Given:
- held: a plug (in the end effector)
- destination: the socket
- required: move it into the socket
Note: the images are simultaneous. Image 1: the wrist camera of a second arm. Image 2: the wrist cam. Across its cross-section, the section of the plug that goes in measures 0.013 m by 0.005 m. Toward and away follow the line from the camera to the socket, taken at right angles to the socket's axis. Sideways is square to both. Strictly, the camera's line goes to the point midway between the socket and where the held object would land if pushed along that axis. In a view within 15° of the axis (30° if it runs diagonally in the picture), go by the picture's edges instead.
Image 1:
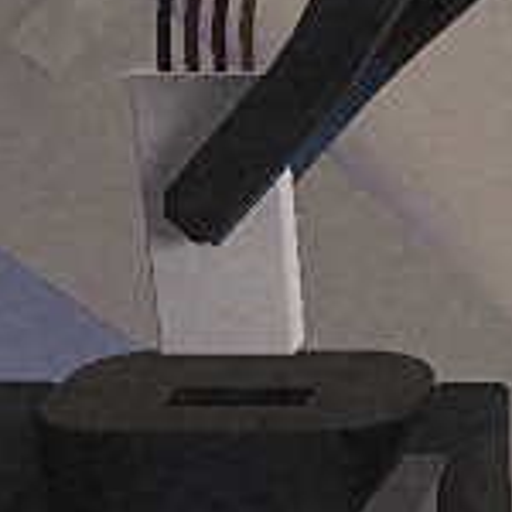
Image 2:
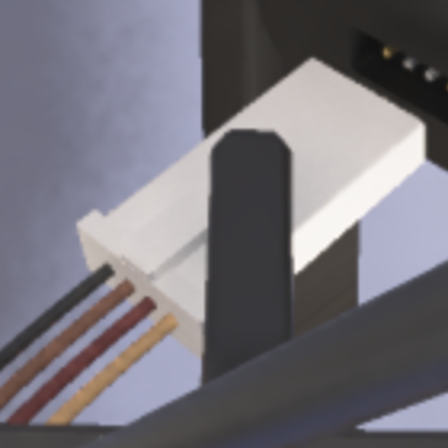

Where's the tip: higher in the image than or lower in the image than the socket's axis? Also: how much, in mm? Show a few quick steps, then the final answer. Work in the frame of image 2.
Tip at (368, 107), socket at (407, 79)
Gap along the axis ≈ 5.0 mm
Pushed straight in, it lands at (405, 76)
Its miss has a component of 3.7 px up in the image
Scale that way ≈ 11.33 px/mm
Offset = 3.7 / 11.33 = 0.3 mm
Final answer: 0.3 mm higher
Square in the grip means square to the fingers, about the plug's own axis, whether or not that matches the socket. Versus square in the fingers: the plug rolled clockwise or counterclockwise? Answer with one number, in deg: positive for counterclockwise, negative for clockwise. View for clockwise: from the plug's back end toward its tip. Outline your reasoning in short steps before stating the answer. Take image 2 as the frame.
Across its tip, its midline runs from (313, 75) to (426, 141)
Square in the fingers, that would run from (313, 66) to (425, 150)
So it's rolled about 10° counterclockwise
Final answer: 10
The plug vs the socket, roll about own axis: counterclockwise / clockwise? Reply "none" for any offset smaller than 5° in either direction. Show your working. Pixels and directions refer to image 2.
Across its tip, its midline runs from (313, 75) to (426, 141)
Matched to the socket, that would run from (313, 75) to (426, 141)
So it's rolled about 0°
Final answer: none
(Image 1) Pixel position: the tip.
(233, 347)
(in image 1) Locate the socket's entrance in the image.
(239, 396)
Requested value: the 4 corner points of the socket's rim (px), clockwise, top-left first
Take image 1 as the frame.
(178, 386), (315, 387), (303, 406), (161, 406)
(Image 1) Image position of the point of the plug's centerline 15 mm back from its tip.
(218, 196)
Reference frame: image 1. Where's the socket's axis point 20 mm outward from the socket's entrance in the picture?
(221, 197)
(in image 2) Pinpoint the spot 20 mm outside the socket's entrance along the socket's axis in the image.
(249, 210)
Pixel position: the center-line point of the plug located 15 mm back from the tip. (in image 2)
(246, 207)
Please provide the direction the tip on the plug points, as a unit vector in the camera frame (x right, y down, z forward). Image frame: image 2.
[0.71, -0.52, 0.48]
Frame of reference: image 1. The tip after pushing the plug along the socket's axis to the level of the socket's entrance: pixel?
(237, 395)
